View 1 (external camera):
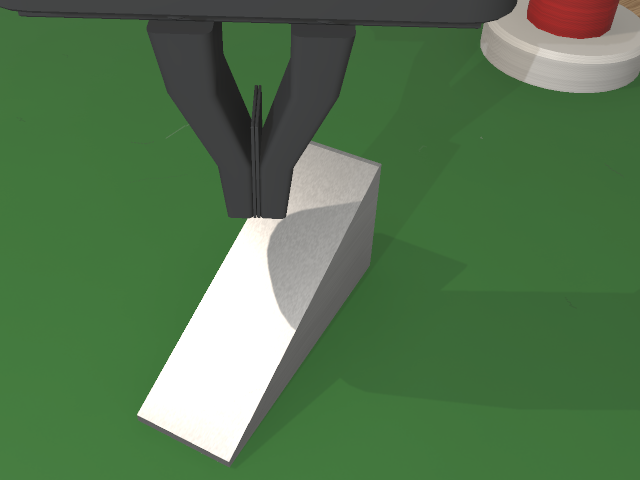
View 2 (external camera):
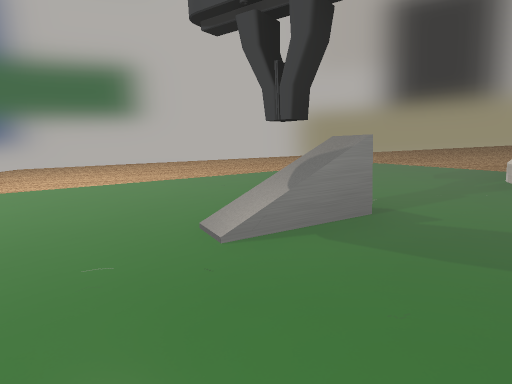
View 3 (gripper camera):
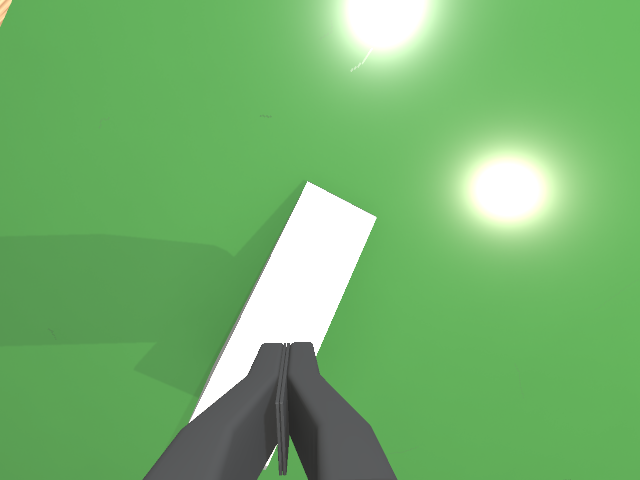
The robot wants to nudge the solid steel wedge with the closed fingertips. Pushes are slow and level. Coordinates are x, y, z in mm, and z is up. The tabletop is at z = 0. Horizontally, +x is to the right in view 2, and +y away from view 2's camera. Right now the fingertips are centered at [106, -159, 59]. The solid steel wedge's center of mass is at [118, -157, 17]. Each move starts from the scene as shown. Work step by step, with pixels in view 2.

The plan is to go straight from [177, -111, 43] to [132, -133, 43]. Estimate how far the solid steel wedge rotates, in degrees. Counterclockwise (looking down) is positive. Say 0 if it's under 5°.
Center of mass: [308, 190]
Path: [378, 142] to [322, 145]
Looking along the push, its line passes 16 mm right of the center of mass.
Pushing on the right turns it counterclockwise.
Answer: 15

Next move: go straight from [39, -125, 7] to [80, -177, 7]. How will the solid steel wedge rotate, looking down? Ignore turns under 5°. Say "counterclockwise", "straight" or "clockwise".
Center of mass: [308, 190]
Path: [190, 201] to [245, 216]
Looking along the push, its line passes 42 mm right of the center of mass.
Pushing on the right turns it counterclockwise.
Answer: counterclockwise
